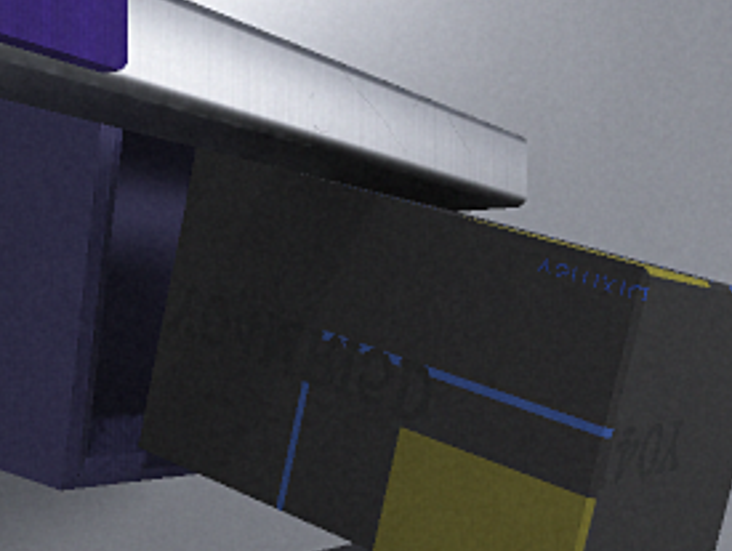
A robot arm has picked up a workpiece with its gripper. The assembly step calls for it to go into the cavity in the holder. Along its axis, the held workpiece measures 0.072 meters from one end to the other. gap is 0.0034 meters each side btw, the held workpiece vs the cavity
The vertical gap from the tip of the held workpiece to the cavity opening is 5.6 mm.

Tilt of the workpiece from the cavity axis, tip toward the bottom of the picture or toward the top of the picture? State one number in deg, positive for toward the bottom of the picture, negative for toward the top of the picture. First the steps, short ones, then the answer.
Tip at (302, 308)
50 mm back along its center line: (554, 393)
If it were straight, that would be at (557, 358)
The difference has a component of 35.0 px toward the bottom of the picture
At about 6.98 px/mm, that's 35.0 / 6.98 = 5.0 mm
Its rear end leans asin(5.0 / 50) = 6° that way, so its tip points toward the top of the picture
So: -6

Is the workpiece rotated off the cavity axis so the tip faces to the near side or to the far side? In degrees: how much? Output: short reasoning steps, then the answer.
Tip at (302, 308)
50 mm back along its center line: (554, 393)
If it were straight, that would be at (557, 358)
The difference has a component of 5.2 px to the far side
At about 4.19 px/mm, that's 5.2 / 4.19 = 1.2 mm
Its rear end leans asin(1.2 / 50) = 1° that way, so its tip points to the near side
So: 1° to the near side

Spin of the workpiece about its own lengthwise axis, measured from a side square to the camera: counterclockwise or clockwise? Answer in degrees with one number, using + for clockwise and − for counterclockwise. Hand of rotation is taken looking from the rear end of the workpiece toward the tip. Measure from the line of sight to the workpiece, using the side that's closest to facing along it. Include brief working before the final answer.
Across its tip, its midline runs from (276, 429) to (328, 183)
Square to the camera, that would run from (250, 428) to (351, 192)
So it's rolled about 13° counterclockwise
So: -13

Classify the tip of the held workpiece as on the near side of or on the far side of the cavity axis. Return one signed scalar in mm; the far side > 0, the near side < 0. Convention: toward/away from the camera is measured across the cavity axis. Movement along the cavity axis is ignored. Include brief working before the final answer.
Tip at (302, 308), cavity at (283, 297)
Gap along the axis ≈ 5.6 mm
Pushed straight in, it lands at (277, 303)
Its miss has a component of 4.4 px to the near side
Scale that way ≈ 5.62 px/mm
Offset = 4.4 / 5.62 = 0.8 mm
So: -0.8

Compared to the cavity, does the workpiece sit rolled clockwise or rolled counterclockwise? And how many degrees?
0°
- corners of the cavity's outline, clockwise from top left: (135, 102), (418, 180), (384, 433), (95, 460)
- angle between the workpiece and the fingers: 91°
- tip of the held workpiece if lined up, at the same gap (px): (307, 302)
